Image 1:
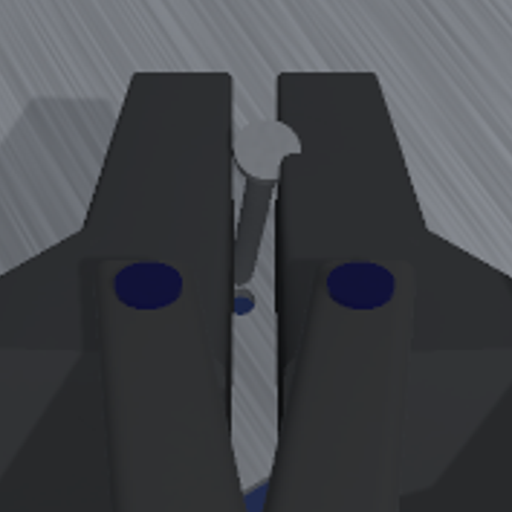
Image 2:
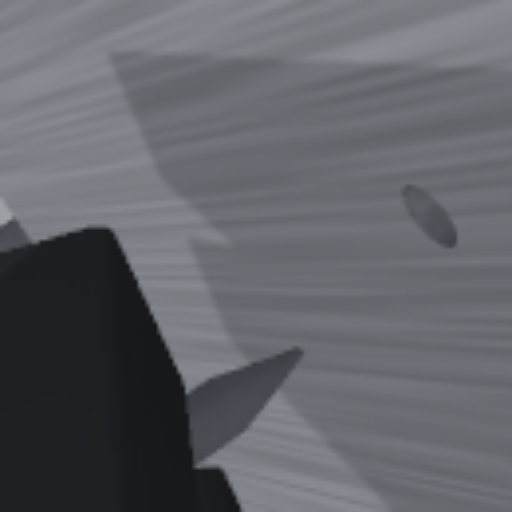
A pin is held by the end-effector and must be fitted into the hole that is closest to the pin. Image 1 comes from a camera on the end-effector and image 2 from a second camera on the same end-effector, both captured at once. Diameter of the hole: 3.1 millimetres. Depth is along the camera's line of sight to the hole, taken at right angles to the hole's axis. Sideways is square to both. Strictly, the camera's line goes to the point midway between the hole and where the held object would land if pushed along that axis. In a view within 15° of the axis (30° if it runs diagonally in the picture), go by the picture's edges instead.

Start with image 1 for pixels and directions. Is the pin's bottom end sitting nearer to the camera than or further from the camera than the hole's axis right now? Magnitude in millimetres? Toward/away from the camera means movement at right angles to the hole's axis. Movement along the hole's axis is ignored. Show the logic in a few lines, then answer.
Image 1: tip at (238, 285), hole at (240, 301)
Image 2: tip at (301, 351), hole at (429, 216)
Let g be the gap along the axis, d the offset away from image 1's camera, and s the offset to the right in image 1
s ≈ -0.2 mm
In image 1 it looks 1.6 mm out along the axis: 0.32 g + 0.95 d = 1.6
In image 2 it looks 6.9 mm out along the axis: 0.92 g + 0.27 d - 0.28 s = 6.9
Solving: g = 7.7 mm, d = -0.9 mm
Answer: nearer, 0.9 mm
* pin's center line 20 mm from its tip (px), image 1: (254, 209)
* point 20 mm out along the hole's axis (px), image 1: (238, 232)
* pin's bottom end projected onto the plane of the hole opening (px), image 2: (445, 228)
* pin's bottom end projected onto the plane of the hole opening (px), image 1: (239, 309)
